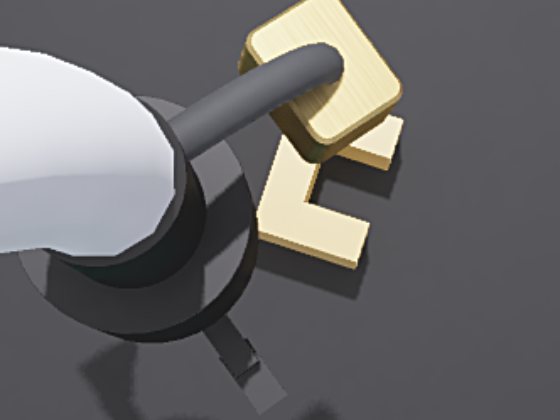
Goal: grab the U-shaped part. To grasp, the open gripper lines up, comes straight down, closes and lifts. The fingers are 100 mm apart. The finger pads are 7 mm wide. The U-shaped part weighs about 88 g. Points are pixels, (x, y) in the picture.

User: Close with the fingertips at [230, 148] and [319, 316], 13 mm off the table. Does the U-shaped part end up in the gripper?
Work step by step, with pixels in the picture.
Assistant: Way in: clear.
The fingers overlap it by 18 mm from their tips.
They meet a corner or a slope.
That's too steep for friction to hold.
Answer: No.
